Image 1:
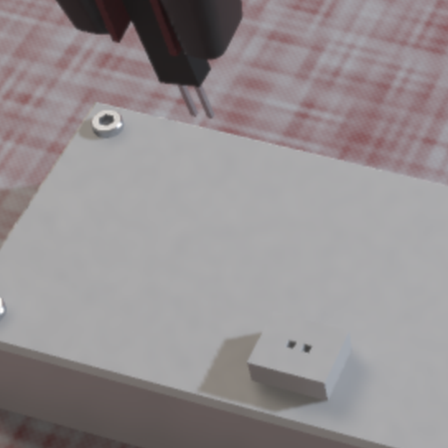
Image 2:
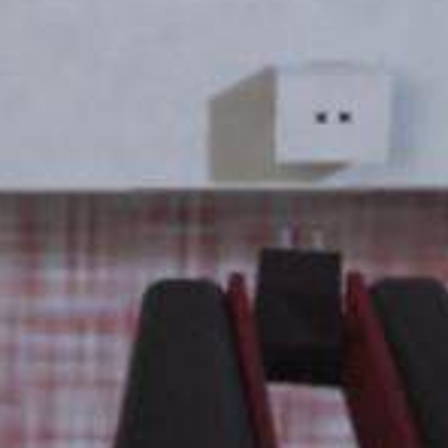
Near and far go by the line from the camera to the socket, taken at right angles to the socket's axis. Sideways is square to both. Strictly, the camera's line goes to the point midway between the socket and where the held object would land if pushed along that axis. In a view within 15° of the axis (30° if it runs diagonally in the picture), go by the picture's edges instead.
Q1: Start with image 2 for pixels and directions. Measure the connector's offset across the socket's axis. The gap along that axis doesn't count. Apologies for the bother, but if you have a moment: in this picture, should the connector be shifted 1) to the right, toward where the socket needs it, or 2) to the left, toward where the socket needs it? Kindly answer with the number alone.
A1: 1

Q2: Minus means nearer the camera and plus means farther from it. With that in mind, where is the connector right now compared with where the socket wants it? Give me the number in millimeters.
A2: -8.4 mm

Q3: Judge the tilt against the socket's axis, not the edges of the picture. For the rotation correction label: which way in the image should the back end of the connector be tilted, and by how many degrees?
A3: Right, 9°
